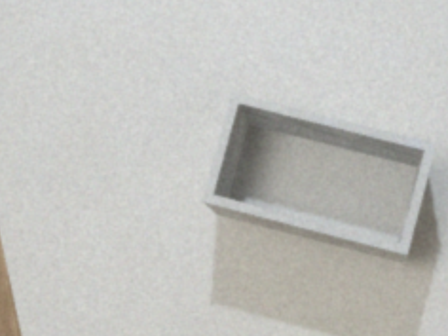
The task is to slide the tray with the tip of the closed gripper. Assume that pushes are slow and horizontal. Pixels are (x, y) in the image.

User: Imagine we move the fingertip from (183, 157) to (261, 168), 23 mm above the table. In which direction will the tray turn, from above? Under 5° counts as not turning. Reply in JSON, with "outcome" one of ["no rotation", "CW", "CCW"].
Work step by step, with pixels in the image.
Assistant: In the image, it goes mostly right.
The center of mass is at (320, 182). Projected to the push's height, it's at (319, 178).
The push's line passes through the center of mass.
Pushing right, through the center of mass, slides it with almost no turn.
Answer: {"outcome": "no rotation"}
